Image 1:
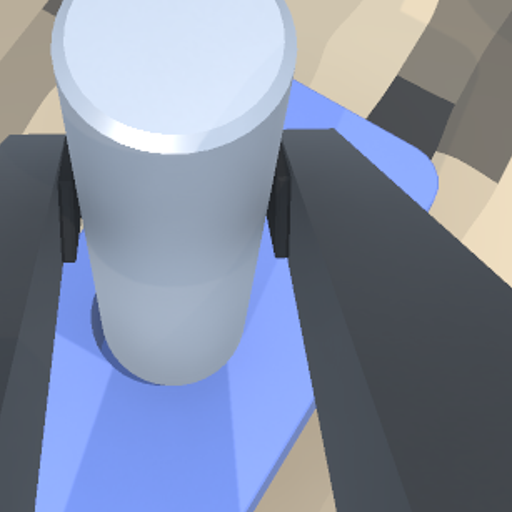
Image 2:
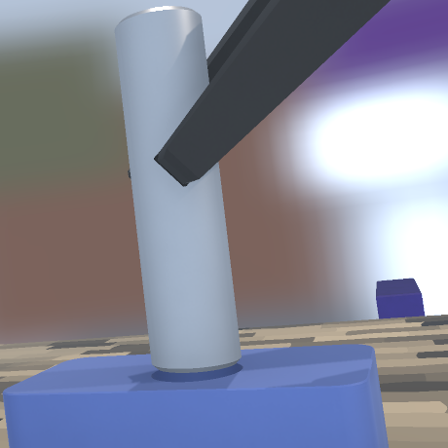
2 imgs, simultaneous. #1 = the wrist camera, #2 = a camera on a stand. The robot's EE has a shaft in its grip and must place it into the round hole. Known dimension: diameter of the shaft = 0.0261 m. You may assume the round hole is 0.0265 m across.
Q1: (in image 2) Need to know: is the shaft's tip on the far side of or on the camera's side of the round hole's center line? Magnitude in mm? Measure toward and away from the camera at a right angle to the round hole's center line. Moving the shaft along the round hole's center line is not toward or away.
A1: 2.1 mm to the far side
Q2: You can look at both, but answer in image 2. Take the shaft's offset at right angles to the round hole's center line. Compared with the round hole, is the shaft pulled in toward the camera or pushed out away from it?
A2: Pushed out
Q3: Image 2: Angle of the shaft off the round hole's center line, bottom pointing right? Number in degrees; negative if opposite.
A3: -1
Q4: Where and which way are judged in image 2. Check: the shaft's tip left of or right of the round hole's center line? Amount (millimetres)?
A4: 0.3 mm right
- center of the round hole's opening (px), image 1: (162, 314)
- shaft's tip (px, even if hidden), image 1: (173, 316)
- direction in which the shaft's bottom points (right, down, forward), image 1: [-0.01, 0.45, 0.89]
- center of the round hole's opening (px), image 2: (196, 371)
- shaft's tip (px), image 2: (196, 364)
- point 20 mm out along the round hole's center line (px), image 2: (187, 302)
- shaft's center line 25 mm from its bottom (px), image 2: (186, 279)
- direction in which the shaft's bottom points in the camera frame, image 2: [0.11, 0.99, -0.04]
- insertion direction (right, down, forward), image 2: [0.13, 0.99, -0.04]
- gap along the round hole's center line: 1.5 mm
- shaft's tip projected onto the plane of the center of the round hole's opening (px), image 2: (197, 369)
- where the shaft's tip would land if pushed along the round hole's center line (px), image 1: (173, 319)
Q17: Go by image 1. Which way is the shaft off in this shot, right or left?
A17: It's off to the right.
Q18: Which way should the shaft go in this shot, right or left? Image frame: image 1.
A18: It should go left.
